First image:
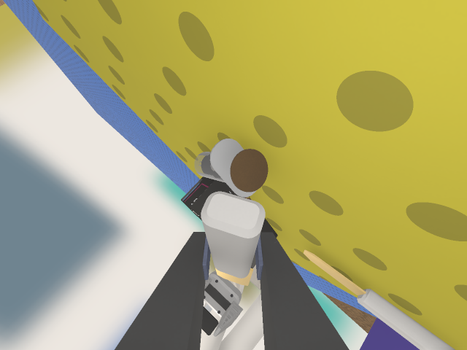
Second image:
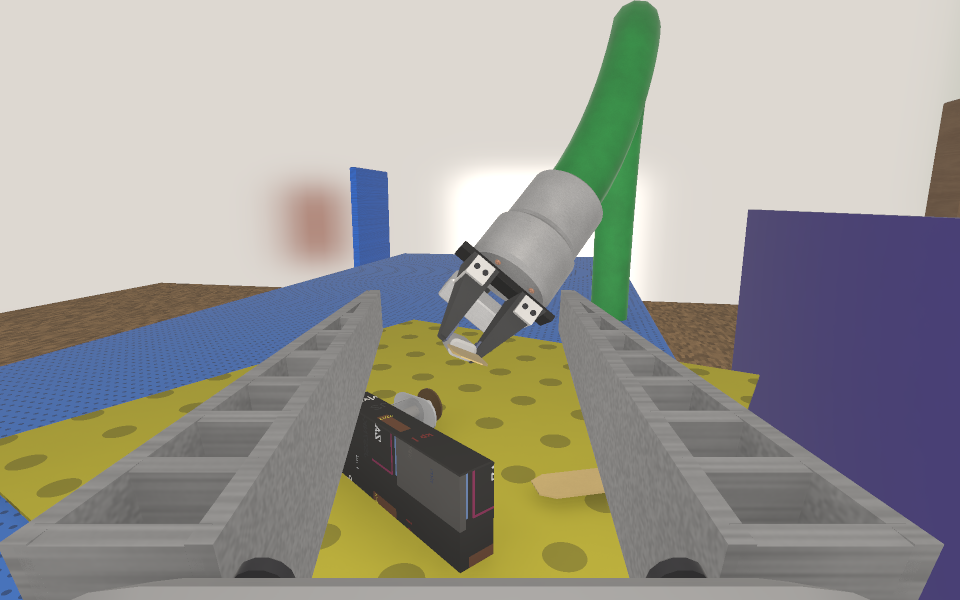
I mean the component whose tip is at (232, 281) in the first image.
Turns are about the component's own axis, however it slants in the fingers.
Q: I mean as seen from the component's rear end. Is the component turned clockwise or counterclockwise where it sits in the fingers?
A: clockwise
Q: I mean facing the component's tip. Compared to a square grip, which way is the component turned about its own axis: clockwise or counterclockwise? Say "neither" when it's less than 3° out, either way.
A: counterclockwise
